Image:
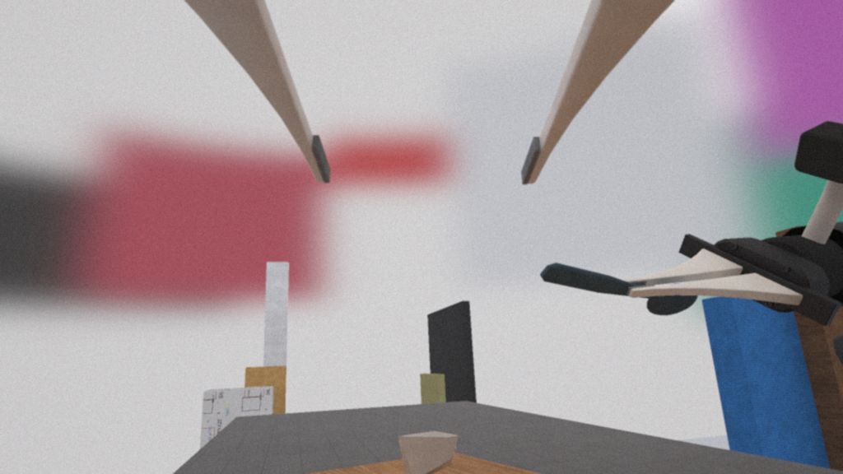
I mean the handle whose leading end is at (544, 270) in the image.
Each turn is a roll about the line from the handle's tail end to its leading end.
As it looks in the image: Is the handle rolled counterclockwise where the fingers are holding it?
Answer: no

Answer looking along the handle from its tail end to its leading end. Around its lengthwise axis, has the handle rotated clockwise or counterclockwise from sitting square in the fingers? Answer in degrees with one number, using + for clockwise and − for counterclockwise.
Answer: -17

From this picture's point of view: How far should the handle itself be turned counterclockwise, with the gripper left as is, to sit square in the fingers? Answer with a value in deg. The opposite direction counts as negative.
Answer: 17
